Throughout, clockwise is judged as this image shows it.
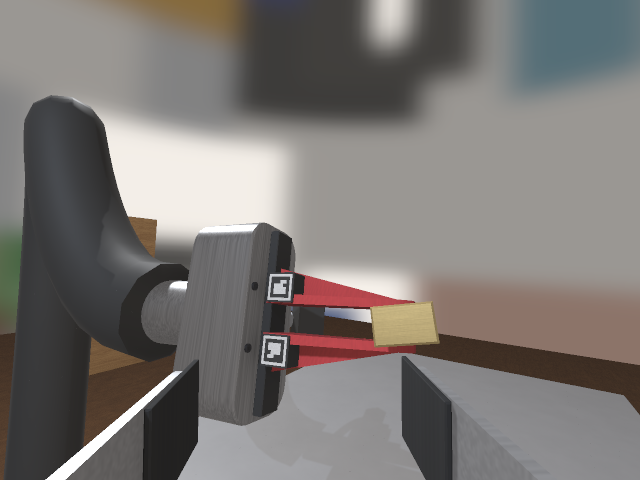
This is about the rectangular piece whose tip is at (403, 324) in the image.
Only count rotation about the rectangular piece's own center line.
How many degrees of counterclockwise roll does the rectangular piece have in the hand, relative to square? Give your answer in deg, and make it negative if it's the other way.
8

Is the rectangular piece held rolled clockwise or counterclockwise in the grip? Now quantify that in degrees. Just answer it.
8° counterclockwise
